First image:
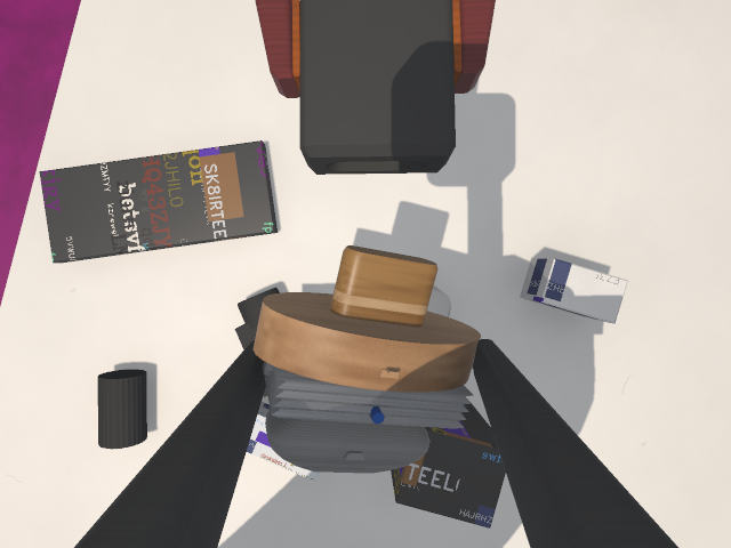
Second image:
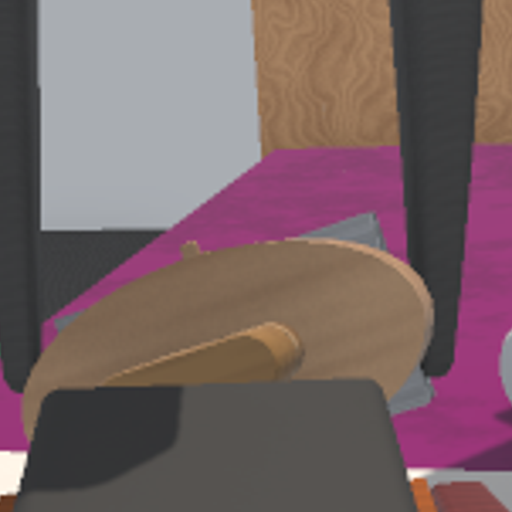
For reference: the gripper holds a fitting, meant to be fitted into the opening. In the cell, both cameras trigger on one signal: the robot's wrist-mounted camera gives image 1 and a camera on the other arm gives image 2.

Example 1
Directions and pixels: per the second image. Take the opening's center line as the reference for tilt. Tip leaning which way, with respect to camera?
Toward the camera.
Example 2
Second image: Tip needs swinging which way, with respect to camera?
Away from the camera.
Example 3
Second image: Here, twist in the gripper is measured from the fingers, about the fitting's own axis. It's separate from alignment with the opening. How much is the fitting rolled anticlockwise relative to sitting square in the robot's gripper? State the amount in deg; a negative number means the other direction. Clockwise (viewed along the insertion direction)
-17
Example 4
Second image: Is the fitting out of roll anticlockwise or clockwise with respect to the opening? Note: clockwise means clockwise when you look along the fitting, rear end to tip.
Clockwise
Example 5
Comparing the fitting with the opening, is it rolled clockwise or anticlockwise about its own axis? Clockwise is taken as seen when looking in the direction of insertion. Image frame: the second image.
Clockwise
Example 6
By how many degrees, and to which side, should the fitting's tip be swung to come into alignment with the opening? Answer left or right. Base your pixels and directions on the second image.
14 degrees, right
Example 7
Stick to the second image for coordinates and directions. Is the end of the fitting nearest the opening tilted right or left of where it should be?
left
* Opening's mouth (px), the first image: [377, 166]
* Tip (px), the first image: [392, 255]
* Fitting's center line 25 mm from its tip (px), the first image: [369, 349]
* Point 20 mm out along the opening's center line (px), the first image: [378, 246]
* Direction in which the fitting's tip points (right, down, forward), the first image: [0.22, -0.95, -0.20]
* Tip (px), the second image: [184, 386]
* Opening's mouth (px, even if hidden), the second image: [215, 463]
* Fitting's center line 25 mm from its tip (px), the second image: [231, 363]
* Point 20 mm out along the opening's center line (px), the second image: [213, 392]
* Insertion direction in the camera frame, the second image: [-0.07, 0.25, -0.97]
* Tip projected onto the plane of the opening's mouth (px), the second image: [181, 464]
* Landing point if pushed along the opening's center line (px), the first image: [391, 166]
